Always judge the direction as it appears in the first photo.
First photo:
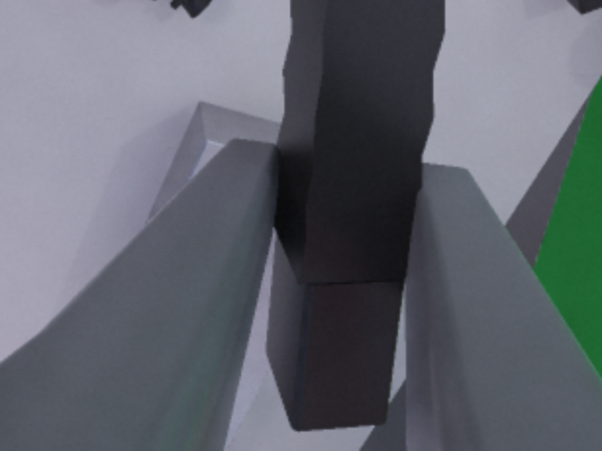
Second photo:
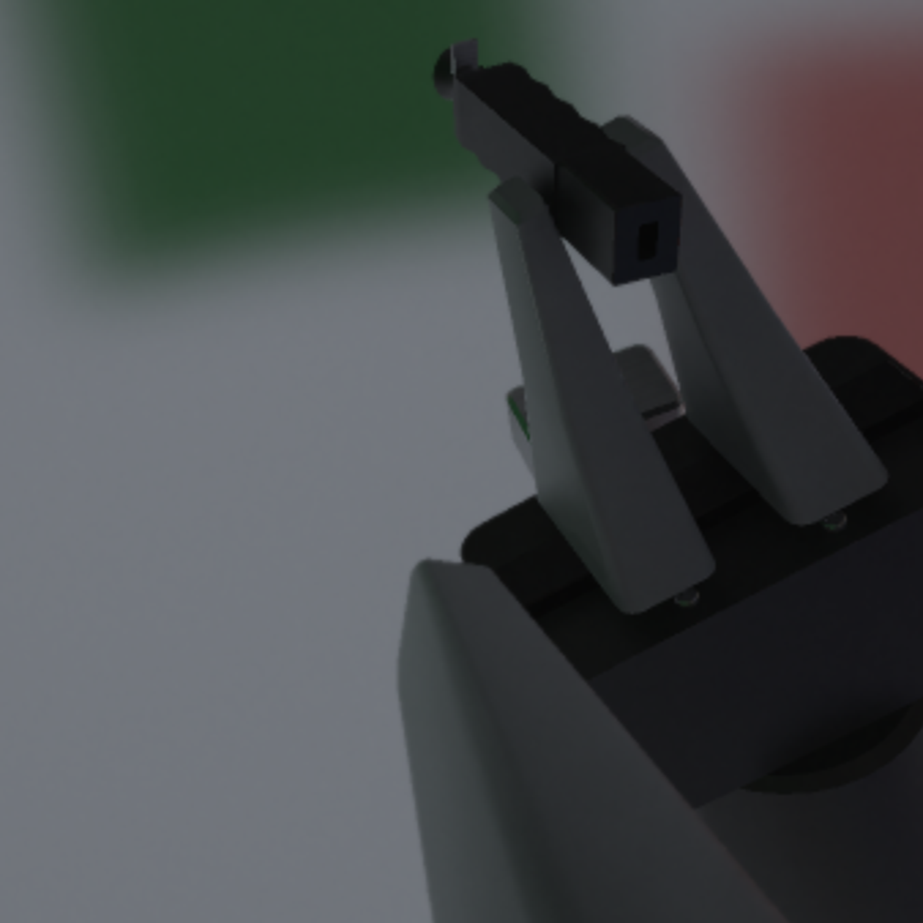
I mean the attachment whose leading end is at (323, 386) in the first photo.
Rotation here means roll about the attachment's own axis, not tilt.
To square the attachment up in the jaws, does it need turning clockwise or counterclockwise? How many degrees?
20° clockwise
